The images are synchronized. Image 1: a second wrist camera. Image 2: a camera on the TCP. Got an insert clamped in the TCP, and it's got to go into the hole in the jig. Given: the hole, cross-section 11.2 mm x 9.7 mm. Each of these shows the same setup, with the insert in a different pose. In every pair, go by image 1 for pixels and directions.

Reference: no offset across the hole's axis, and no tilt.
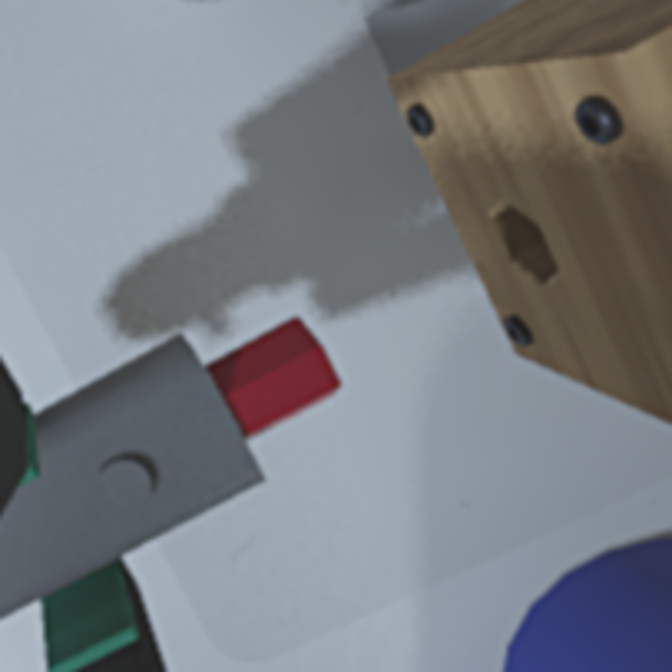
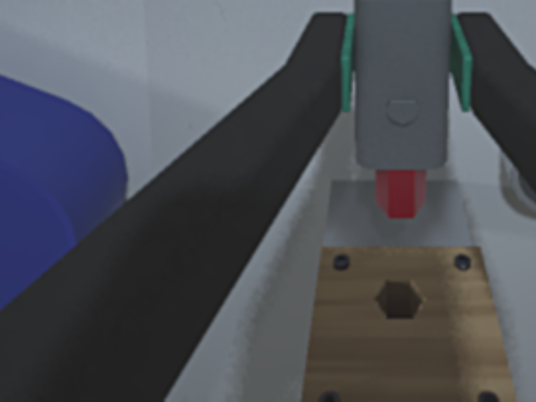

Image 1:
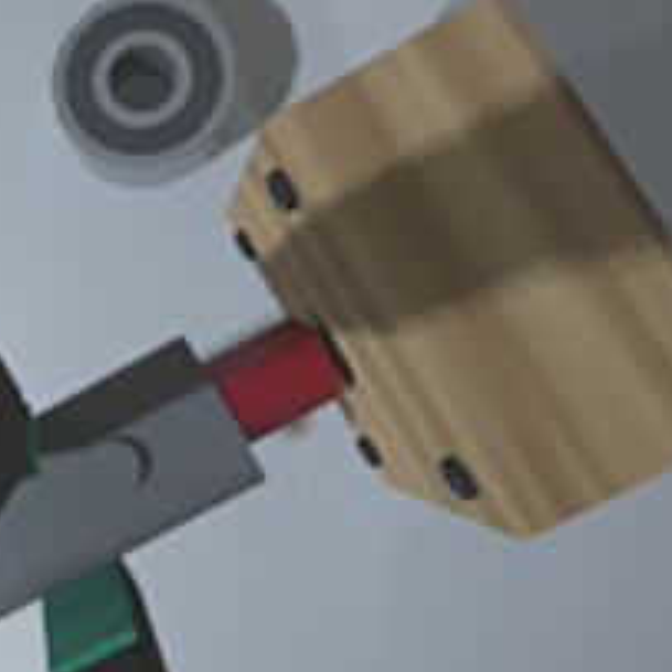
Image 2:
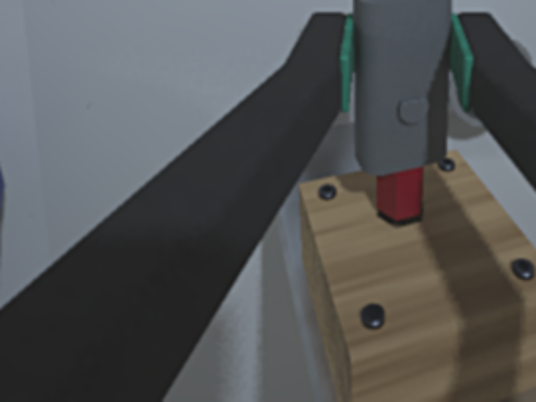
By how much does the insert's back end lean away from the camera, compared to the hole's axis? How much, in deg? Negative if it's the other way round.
0.0
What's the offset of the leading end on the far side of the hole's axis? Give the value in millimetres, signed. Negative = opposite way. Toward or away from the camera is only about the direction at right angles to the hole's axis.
-0.1

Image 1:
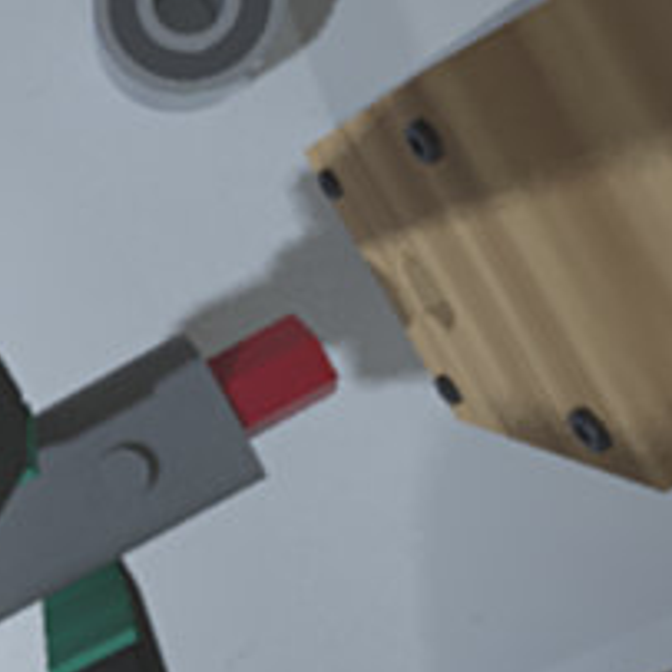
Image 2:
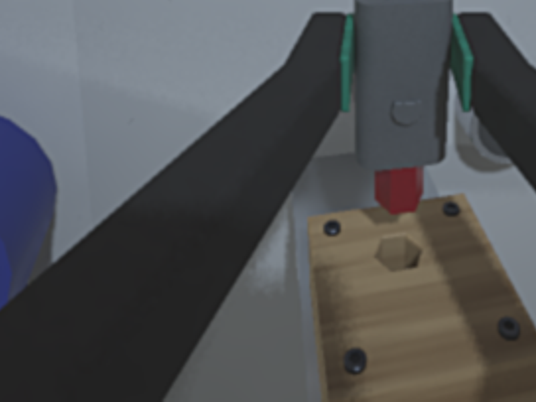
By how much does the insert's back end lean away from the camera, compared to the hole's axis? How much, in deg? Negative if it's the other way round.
-2.5

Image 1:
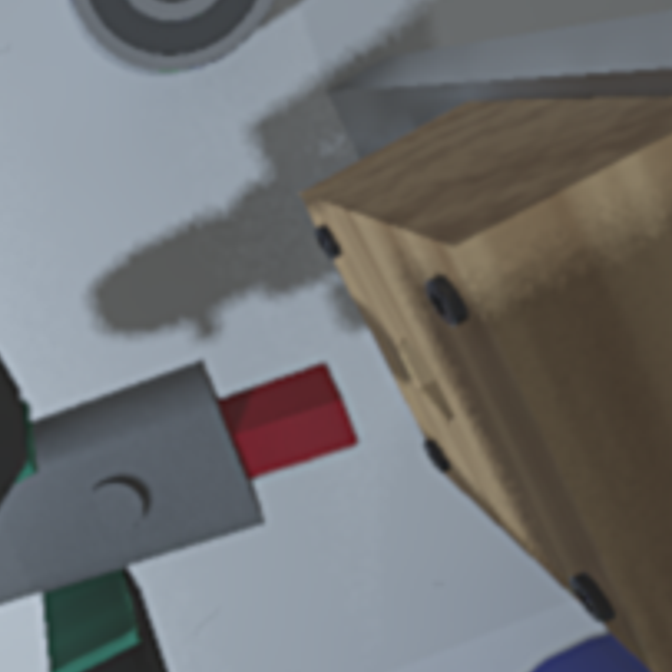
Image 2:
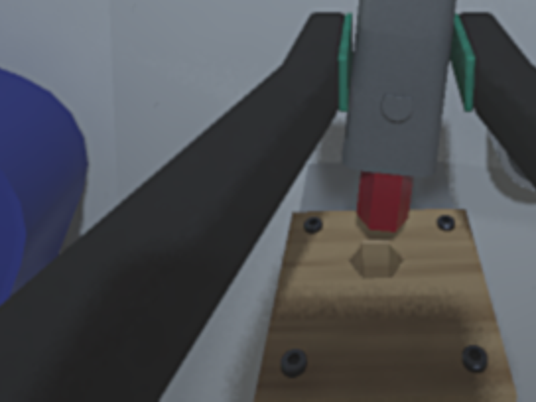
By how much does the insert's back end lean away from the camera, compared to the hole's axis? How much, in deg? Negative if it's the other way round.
2.4
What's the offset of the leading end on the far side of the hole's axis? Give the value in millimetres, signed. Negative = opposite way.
0.4
